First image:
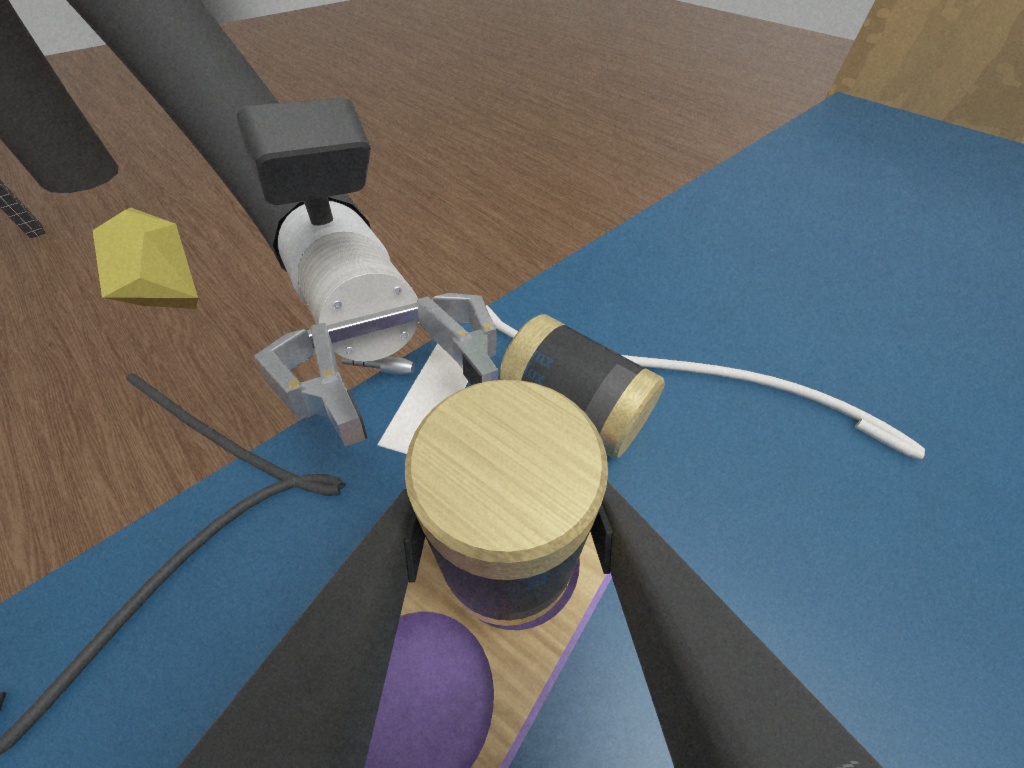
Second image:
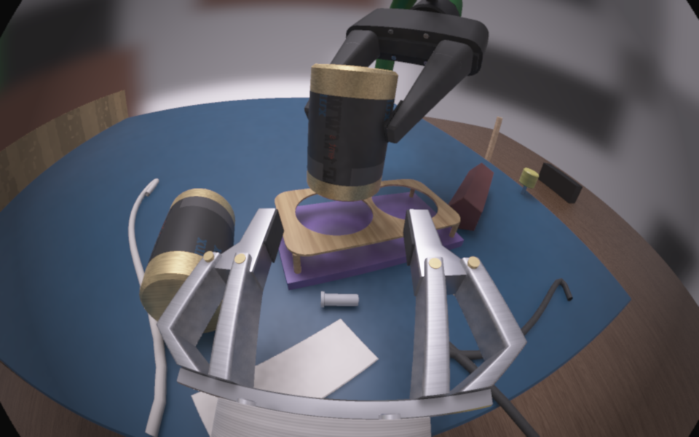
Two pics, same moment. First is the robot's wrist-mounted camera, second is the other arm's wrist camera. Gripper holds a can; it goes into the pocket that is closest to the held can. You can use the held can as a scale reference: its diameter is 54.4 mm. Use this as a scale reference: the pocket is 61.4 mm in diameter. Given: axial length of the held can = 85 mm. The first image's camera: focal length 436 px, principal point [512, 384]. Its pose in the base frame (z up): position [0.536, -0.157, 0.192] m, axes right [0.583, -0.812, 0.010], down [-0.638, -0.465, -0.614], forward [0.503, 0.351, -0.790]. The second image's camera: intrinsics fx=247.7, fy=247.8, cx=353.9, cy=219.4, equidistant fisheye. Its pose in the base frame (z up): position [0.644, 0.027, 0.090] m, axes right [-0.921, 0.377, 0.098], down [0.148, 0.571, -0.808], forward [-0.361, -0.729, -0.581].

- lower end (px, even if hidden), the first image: [507, 553]
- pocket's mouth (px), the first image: [514, 555]
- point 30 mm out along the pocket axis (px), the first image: [515, 534]
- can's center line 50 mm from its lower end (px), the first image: [507, 506]
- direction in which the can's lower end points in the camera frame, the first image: [0.00, 0.62, 0.79]
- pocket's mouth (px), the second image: [334, 210]
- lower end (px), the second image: [343, 183]
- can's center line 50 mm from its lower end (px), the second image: [349, 117]
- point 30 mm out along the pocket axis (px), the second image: [336, 175]
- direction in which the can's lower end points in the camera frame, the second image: [-0.10, 0.80, 0.59]
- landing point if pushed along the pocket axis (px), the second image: [341, 208]
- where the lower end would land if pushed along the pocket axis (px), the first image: [507, 568]
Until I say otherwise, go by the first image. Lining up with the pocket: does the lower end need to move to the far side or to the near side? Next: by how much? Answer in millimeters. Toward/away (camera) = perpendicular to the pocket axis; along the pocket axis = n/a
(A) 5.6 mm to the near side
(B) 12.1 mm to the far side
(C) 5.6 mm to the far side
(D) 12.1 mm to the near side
C
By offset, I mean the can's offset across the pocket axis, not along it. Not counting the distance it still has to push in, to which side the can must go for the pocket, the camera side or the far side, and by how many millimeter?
To the far side, 5.6 mm.
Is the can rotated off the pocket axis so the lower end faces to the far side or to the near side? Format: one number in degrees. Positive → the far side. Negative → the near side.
0
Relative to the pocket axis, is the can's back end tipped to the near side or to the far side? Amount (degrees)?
0°
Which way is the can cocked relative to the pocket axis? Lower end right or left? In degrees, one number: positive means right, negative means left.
0
